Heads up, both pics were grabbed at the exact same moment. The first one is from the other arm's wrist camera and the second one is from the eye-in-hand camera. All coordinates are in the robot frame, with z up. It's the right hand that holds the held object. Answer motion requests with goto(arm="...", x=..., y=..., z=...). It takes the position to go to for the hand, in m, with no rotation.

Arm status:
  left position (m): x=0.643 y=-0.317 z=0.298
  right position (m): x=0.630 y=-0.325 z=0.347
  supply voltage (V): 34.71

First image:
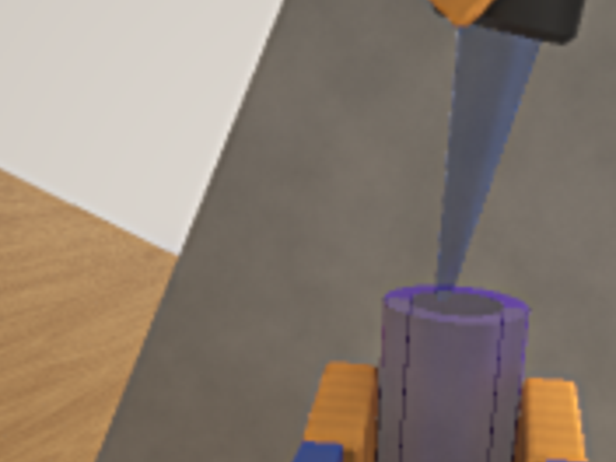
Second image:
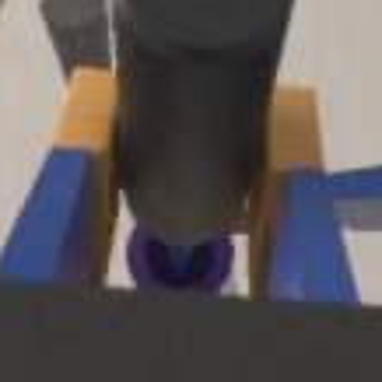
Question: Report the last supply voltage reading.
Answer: 34.71 V
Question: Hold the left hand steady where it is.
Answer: goto(arm="left", x=0.643, y=-0.317, z=0.298)
